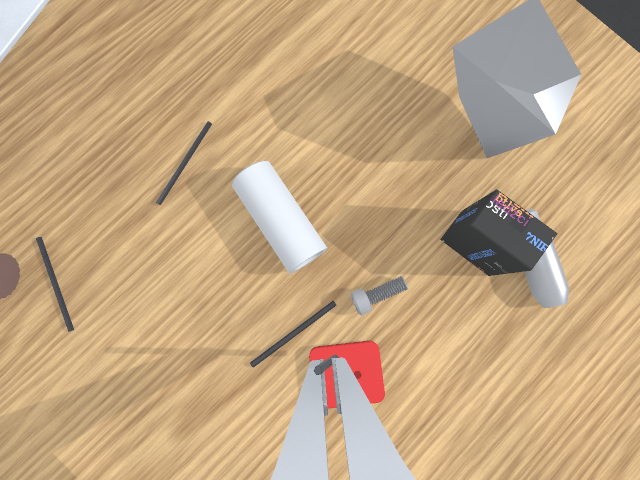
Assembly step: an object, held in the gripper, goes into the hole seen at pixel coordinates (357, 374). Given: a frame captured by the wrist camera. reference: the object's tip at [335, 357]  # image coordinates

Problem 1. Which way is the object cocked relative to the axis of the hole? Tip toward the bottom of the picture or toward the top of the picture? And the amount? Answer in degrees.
Down, 3°
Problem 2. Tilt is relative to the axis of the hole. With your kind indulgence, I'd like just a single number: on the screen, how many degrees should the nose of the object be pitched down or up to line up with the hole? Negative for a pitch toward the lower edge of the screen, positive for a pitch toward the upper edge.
+3°
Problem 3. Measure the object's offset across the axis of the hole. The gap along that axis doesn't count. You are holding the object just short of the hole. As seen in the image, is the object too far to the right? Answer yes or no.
No
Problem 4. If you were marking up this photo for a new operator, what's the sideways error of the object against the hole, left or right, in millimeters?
Left, 11.1 mm
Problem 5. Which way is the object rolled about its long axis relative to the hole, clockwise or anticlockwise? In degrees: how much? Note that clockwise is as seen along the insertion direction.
Can't tell exactly from this view: probably between 9° clockwise and 28° anticlockwise. A closer look or another angle would help.
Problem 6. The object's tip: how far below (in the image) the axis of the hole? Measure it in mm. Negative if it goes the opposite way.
-9.9
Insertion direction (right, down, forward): [0.00, 0.14, 0.99]
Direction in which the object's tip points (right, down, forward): [0.15, 0.20, 0.97]
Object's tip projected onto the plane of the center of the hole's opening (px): [334, 354]
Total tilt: 9°
